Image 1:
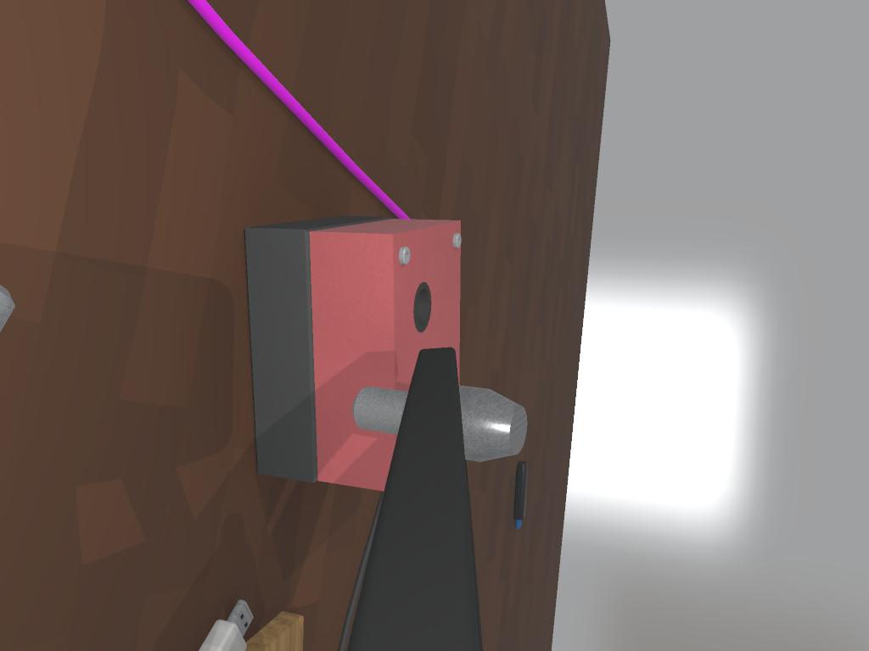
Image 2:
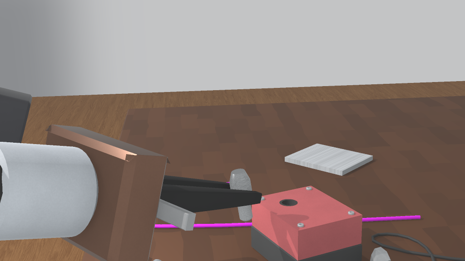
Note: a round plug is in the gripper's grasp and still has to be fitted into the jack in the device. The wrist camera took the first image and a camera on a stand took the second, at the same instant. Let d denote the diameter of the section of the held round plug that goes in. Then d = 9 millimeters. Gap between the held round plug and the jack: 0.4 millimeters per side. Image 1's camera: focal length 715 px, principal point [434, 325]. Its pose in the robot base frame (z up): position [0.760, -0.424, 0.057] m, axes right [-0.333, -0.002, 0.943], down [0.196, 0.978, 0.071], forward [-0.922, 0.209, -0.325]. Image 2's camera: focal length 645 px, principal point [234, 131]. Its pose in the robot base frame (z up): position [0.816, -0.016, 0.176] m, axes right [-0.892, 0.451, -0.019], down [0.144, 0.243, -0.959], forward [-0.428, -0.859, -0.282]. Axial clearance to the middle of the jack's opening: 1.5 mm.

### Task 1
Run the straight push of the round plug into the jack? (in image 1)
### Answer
Not yet. Swing the round plug's back end 9 degrees away from the camera, pivoting on its tip. Shift the round plug 24.5 mm up in the image and 36.7 mm away from the camera. Then slide it straight in.
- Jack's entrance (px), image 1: [422, 307]
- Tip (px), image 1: [360, 406]
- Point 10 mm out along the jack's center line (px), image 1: [459, 309]
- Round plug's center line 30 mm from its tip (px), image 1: [491, 426]
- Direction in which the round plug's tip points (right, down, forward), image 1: [-0.88, -0.07, 0.47]
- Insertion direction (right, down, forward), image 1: [-0.94, -0.07, 0.32]
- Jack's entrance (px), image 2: [288, 202]
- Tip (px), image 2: [246, 219]
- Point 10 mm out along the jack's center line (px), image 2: [288, 189]
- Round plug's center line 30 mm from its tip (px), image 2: [239, 179]
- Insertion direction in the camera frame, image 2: [0.02, 0.96, 0.28]
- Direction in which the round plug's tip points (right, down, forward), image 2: [0.17, 0.93, 0.32]
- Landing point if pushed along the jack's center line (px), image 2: [246, 221]
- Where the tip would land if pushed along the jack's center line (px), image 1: [354, 406]
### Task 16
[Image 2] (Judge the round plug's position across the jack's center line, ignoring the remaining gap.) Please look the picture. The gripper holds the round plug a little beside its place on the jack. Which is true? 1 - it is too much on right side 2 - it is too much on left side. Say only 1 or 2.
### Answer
2
